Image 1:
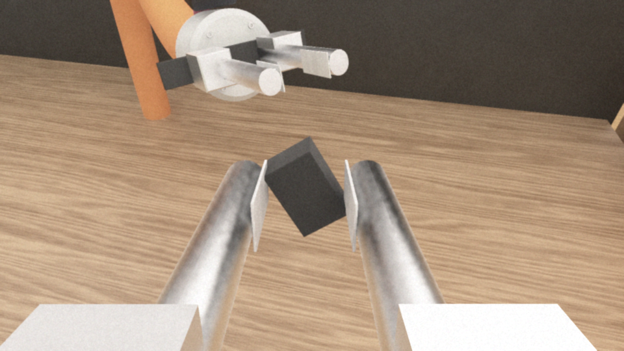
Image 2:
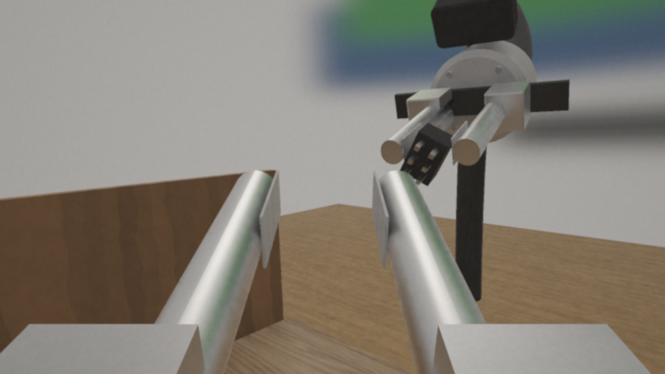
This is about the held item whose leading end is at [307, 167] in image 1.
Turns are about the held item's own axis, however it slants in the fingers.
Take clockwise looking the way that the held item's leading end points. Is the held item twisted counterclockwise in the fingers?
Yes

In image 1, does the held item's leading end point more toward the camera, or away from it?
Away

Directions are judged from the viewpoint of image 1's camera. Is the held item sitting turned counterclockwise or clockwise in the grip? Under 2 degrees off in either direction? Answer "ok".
Counterclockwise
